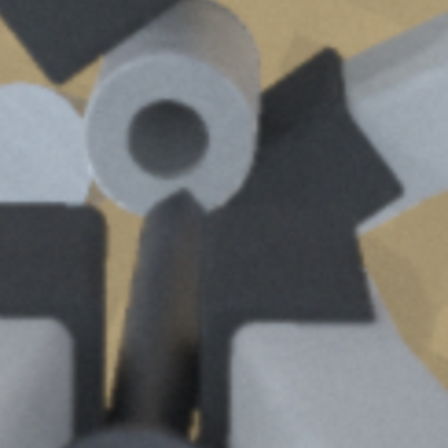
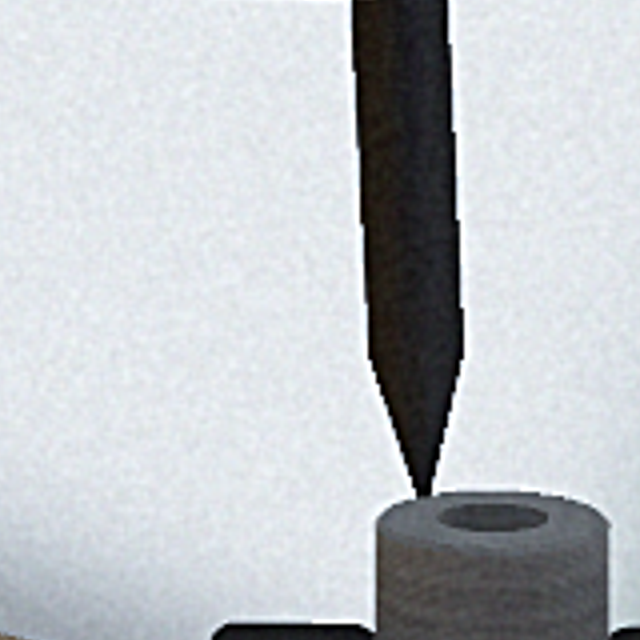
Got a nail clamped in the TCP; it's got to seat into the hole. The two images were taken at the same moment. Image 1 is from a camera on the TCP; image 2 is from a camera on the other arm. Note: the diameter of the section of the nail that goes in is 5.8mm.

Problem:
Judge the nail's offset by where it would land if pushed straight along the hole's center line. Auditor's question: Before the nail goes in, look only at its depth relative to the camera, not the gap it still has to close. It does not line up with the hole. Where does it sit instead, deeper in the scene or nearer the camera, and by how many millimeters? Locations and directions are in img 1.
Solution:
Deeper in the scene, 3.8 mm
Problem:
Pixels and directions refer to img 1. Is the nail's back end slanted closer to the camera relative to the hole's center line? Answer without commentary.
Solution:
no
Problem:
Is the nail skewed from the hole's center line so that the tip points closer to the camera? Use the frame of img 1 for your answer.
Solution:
yes
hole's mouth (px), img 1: (167, 139)
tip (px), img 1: (183, 192)
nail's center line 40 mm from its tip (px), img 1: (152, 404)
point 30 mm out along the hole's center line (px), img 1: (142, 256)
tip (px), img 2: (423, 497)
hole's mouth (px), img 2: (492, 517)
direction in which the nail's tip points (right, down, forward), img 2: [0.05, 0.98, 0.18]
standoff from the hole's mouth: 0.9 mm
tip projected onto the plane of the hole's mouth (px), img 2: (423, 510)
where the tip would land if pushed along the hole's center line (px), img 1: (184, 188)
